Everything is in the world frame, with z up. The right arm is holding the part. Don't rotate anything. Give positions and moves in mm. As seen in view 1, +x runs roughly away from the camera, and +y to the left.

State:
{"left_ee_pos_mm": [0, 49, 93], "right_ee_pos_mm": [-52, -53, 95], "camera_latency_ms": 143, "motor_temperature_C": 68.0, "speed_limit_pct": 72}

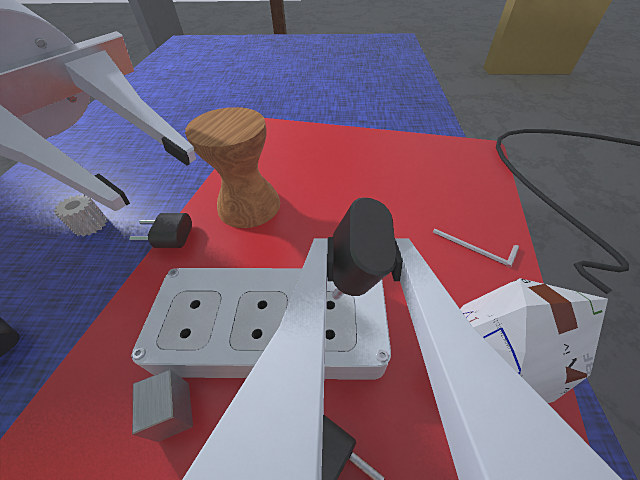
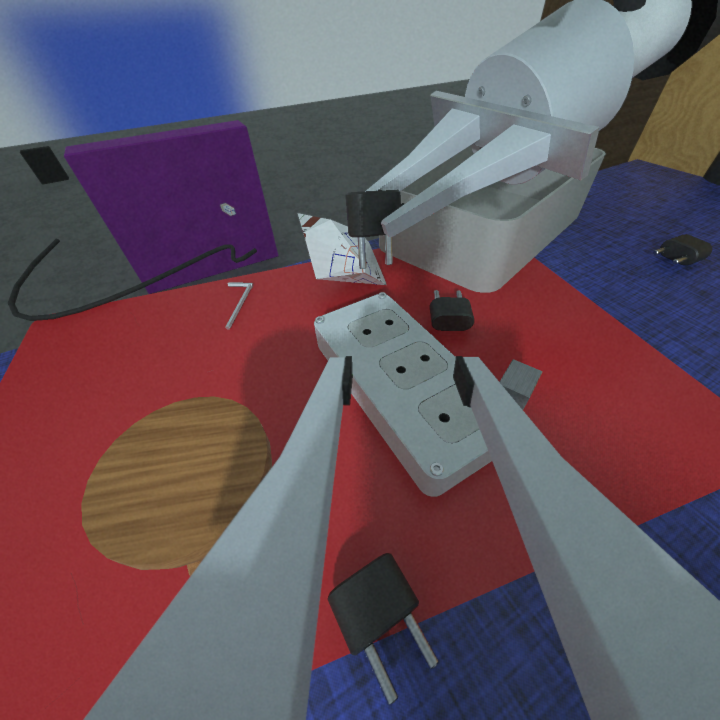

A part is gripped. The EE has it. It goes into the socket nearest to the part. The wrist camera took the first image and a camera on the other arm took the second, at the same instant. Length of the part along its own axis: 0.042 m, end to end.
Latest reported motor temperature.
68.0 C
